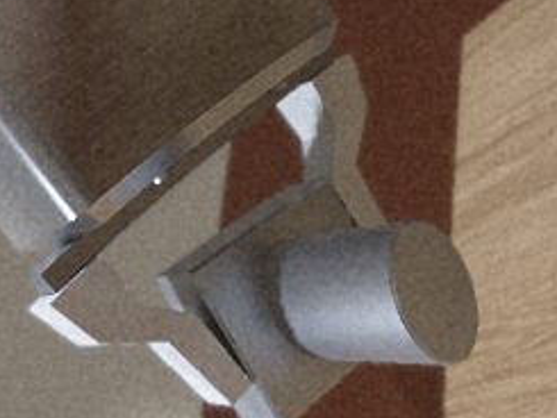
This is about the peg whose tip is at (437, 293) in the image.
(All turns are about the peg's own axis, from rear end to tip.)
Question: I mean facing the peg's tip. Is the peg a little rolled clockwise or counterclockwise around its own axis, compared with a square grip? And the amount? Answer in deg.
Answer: clockwise, 8°
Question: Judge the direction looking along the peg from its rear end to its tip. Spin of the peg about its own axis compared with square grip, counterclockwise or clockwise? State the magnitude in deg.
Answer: counterclockwise, 8°
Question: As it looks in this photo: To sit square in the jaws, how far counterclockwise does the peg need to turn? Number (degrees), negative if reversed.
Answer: +8
